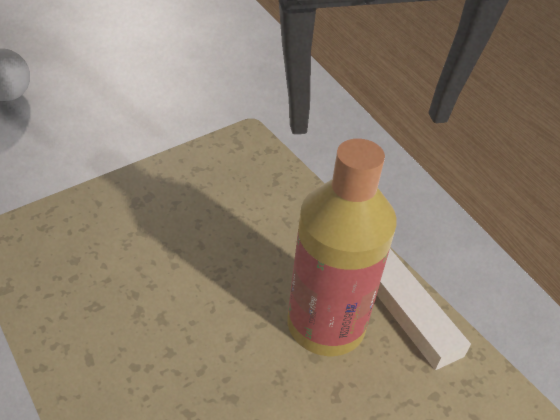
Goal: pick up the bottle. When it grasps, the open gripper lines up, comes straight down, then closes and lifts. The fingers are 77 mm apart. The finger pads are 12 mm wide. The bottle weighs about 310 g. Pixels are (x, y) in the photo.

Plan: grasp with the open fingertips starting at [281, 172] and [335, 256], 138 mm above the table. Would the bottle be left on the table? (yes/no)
yes
